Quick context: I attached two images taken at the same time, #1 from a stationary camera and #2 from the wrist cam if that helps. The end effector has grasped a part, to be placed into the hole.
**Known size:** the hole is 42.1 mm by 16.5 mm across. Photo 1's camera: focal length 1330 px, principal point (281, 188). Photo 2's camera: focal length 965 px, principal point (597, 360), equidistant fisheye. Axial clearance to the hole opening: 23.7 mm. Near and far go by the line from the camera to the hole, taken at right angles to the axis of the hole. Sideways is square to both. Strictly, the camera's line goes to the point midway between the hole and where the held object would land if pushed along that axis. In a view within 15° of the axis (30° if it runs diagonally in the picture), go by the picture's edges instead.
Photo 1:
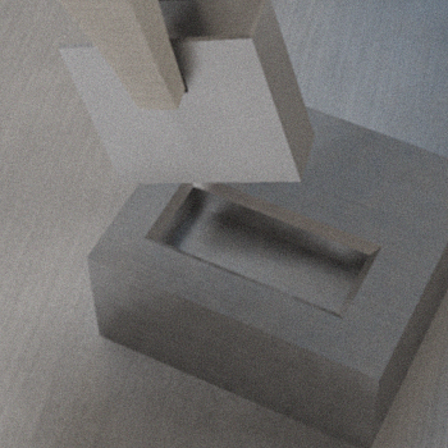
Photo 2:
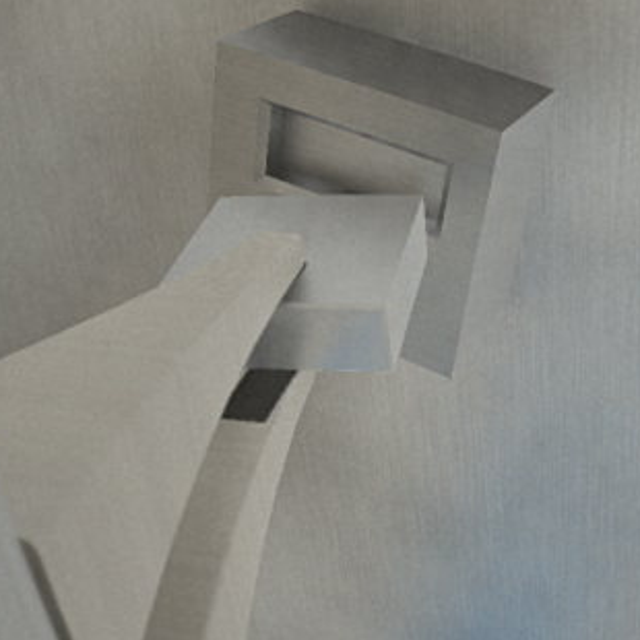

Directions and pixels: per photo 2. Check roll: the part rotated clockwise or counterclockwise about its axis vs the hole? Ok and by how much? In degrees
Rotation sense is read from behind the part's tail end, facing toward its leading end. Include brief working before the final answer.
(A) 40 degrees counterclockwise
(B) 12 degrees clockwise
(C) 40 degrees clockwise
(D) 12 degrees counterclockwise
Across its leading end, its midline runs from (229, 225) to (422, 224)
Matched to the hole, that would run from (228, 206) to (421, 244)
So it's rolled about 12° counterclockwise
=> D
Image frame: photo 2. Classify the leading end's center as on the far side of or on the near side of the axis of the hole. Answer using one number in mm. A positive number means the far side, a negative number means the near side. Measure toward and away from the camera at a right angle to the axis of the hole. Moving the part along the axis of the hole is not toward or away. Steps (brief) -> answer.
Photo 2: leading end at (323, 224), hole at (345, 173)
Photo 1: leading end at (218, 162), hole at (263, 242)
Let g be the gap along the axis, d the offset away from photo 2's camera, and s the offset downward in photo 2
s ≈ 5.5 mm
In photo 2 it looks 8.5 mm out along the axis: 0.61 g + 0.79 d - 0.02 s = 8.5
In photo 1 it looks -9.1 mm across the axis (right is positive): 0.92 d - 0.4 s = -9.1
Solving: g = 23.8 mm, d = -7.5 mm
=> -7.5
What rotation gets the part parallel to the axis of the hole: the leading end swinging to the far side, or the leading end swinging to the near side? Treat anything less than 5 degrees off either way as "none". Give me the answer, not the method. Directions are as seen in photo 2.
Near side
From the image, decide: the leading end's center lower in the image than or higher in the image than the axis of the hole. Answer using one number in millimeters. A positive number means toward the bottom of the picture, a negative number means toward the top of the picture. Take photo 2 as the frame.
5.5
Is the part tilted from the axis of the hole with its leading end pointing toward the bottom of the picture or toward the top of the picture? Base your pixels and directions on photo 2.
Up
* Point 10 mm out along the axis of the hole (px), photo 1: (263, 213)
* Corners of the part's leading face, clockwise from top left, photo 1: (143, 145), (312, 141), (299, 181), (126, 183)
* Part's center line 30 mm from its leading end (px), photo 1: (172, 45)
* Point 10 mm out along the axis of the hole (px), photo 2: (320, 191)
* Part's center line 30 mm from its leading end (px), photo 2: (278, 316)
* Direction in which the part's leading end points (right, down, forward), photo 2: [0.00, -0.59, 0.81]
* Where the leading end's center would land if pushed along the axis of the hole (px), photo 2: (385, 178)
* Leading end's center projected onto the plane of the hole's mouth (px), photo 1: (220, 234)
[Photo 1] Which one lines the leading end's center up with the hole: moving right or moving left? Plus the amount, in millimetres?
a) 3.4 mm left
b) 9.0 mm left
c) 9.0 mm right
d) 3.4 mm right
c
